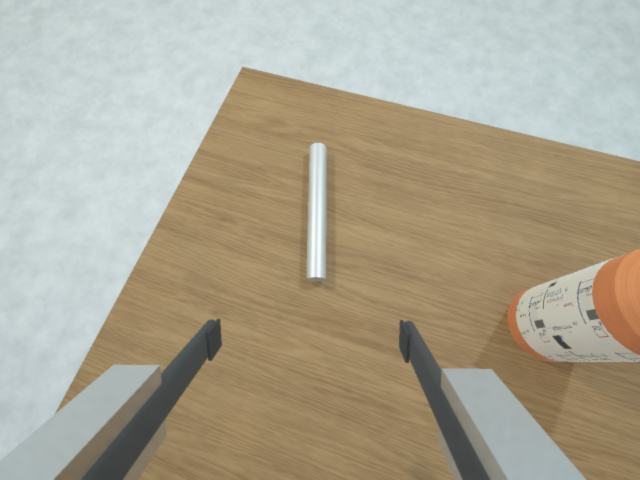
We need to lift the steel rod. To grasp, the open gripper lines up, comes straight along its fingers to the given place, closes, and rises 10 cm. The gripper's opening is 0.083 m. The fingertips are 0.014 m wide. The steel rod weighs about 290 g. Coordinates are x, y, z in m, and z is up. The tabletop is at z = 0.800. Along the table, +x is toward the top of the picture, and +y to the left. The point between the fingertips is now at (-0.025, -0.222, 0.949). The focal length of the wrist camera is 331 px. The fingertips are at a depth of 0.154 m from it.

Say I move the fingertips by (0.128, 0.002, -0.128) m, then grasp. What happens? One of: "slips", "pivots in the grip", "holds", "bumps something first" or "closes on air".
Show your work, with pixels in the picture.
Open fingertips: (273, 205) and (359, 205)
Their height above the table: 0.021 m
Way in: clear.
The fingers overlap it by 0.001 m from their tips.
They meet a corner or a slope.
That's too steep for friction to hold.
Answer: slips

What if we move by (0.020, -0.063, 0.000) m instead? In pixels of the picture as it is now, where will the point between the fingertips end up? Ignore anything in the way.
(440, 290)

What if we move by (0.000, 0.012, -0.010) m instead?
(286, 334)
